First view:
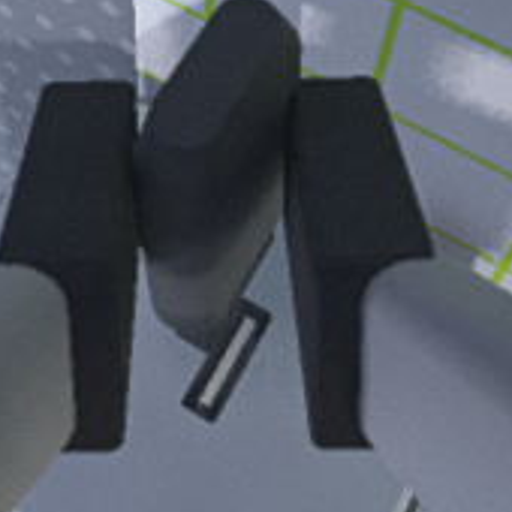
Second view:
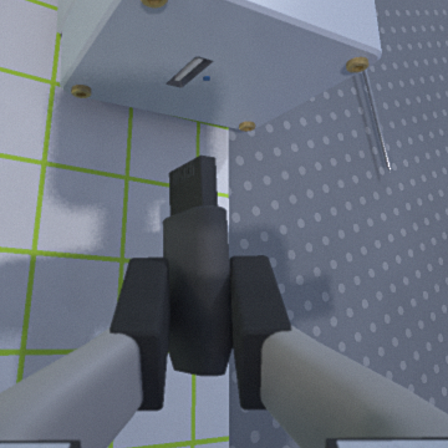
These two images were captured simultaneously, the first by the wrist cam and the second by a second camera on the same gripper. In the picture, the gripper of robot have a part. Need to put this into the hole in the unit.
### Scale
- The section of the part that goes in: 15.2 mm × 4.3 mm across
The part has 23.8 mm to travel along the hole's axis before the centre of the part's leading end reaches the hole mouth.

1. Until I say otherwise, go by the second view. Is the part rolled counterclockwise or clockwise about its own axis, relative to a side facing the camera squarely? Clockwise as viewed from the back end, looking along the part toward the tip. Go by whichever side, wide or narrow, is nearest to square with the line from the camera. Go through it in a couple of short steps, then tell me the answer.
Across its tip, its midline runs from [183, 163] to [198, 165]
Square to the camera, that would run from [182, 165] to [200, 164]
So it's rolled about 31° clockwise
=> clockwise
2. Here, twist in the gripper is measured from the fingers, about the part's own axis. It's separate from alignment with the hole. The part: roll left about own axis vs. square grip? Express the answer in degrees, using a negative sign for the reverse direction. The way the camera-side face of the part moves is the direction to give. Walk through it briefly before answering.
Across its tip, its midline runs from [183, 163] to [198, 165]
Square in the fingers, that would run from [182, 165] to [200, 164]
So it's rolled about 31° right
=> -31
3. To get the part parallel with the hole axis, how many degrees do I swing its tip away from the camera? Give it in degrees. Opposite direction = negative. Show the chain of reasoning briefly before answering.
If it were straight, the part would be seen about 73° from end-on
It's seen about 73° from end-on
Its back end leans 73 - 73 = 0°
=> 0
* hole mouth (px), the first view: [228, 358]
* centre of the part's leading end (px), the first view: [225, 285]
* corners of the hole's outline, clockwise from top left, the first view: [241, 295], [274, 314], [213, 426], [178, 404]
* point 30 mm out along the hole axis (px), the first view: [226, 267]
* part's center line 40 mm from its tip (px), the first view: [218, 104]
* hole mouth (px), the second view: [188, 73]
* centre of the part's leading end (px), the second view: [191, 164]
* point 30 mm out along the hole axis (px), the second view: [191, 189]
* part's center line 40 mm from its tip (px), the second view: [197, 342]
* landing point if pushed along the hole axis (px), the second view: [188, 73]
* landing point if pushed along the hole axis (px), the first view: [227, 355]
